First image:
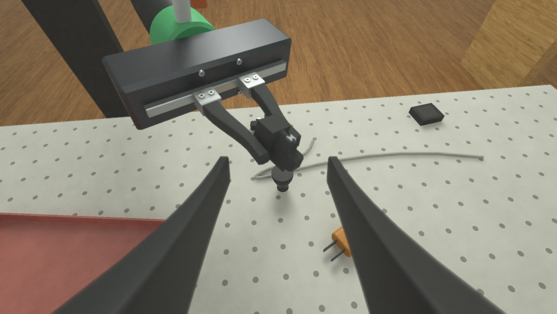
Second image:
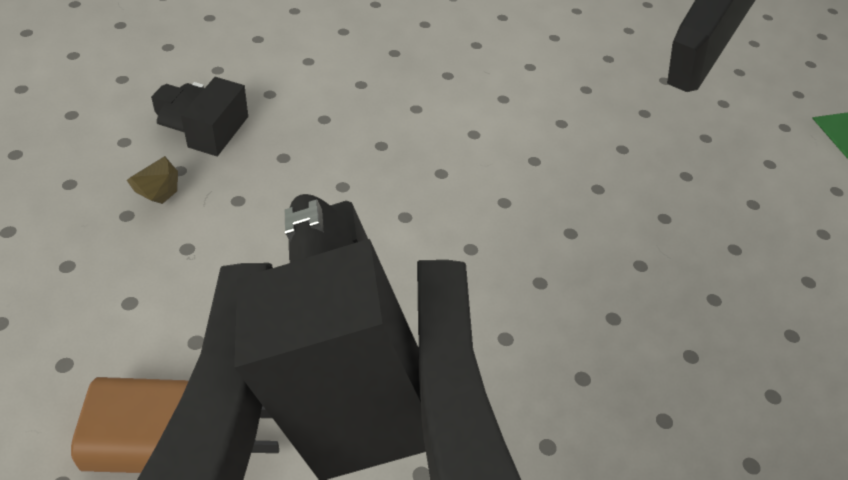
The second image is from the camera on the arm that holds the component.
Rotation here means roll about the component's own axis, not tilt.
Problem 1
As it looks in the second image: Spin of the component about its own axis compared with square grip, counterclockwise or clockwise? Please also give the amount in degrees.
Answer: counterclockwise, 15°
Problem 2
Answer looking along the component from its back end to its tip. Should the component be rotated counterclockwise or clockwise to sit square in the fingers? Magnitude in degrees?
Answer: clockwise, 15°
